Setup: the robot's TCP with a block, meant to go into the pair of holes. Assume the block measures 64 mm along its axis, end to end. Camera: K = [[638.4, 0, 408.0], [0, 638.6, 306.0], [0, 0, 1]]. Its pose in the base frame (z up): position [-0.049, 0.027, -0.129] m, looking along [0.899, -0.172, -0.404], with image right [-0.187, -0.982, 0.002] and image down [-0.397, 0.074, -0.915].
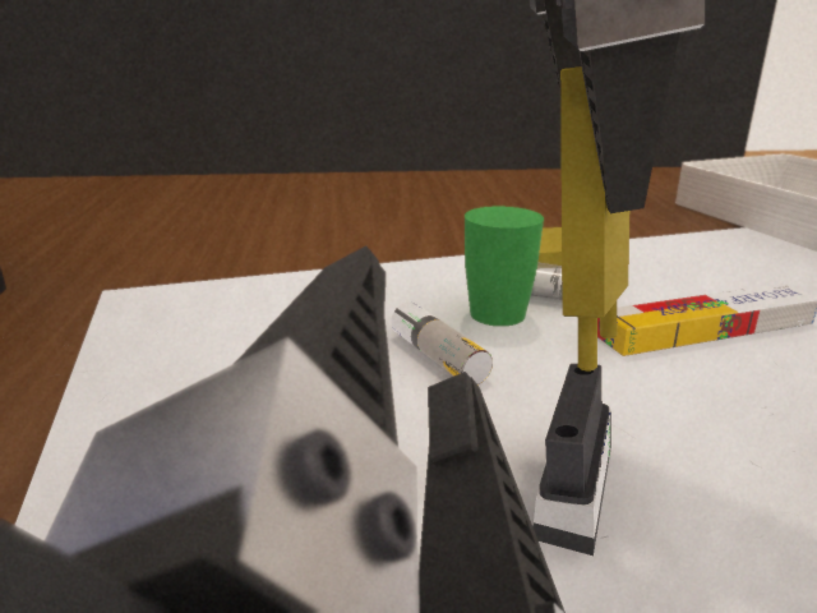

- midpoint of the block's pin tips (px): (598, 351)
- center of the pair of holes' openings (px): (576, 398)
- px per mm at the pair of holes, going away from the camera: 1.9
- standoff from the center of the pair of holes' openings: 0.0145 m
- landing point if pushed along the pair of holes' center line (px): (599, 402)
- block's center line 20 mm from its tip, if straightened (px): (597, 275)

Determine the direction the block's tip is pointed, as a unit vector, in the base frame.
[-0.24, -0.01, -0.97]

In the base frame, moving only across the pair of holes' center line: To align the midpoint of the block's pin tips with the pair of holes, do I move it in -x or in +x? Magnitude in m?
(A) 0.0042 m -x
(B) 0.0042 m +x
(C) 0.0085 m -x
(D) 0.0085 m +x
B

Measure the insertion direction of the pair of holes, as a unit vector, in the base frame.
[-0.07, -0.11, -0.99]

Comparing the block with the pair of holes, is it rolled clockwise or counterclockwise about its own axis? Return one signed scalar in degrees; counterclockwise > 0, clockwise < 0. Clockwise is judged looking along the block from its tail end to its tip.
-2.9

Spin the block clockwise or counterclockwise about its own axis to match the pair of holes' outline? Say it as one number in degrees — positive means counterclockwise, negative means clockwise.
+2.9

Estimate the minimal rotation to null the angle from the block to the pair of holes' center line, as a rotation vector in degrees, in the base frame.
[-6, -10, 1]

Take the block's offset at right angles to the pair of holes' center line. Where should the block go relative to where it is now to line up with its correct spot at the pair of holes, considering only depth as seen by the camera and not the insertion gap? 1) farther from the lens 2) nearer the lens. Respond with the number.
1

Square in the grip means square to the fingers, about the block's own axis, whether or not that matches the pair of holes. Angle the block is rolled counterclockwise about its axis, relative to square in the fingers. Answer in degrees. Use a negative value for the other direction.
-19.8

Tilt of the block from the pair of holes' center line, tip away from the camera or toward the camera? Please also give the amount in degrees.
toward, 11.4°

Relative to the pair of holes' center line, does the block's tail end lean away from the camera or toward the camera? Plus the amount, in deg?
away, 11.4°
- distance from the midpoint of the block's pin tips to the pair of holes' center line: 0.0062 m
